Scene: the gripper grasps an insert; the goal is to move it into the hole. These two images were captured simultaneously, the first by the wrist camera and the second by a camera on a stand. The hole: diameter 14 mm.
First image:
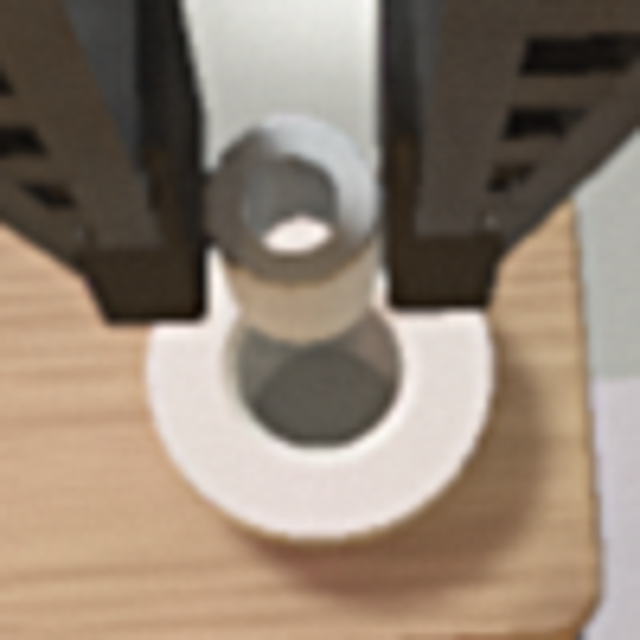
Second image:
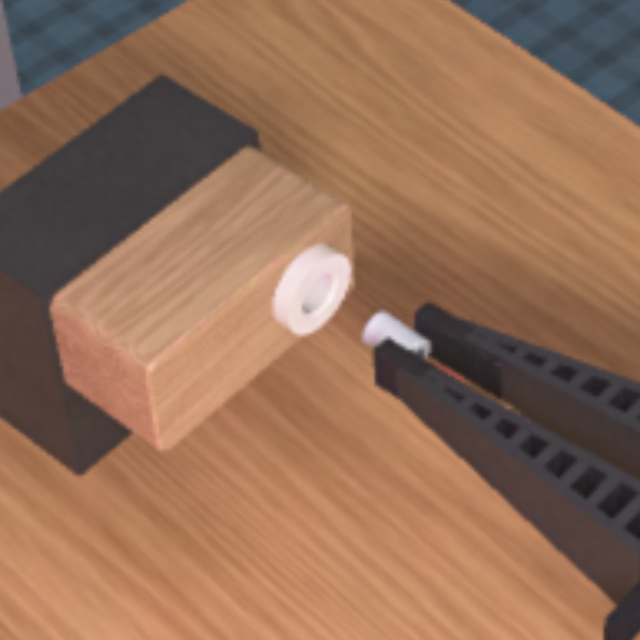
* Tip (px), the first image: (302, 264)
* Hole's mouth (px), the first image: (320, 365)
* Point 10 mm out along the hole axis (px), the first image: (317, 337)
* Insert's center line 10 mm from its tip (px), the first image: (296, 229)
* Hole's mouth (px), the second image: (320, 295)
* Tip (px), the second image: (375, 327)
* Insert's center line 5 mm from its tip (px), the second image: (387, 336)
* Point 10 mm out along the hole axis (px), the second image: (344, 310)
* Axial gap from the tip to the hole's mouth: 23 mm
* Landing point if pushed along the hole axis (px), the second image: (318, 291)
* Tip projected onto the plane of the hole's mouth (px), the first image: (311, 338)
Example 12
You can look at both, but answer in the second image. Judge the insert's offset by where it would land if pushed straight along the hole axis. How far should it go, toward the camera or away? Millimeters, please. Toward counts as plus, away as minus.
-2 mm
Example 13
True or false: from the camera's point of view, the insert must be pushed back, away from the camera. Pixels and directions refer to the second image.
True
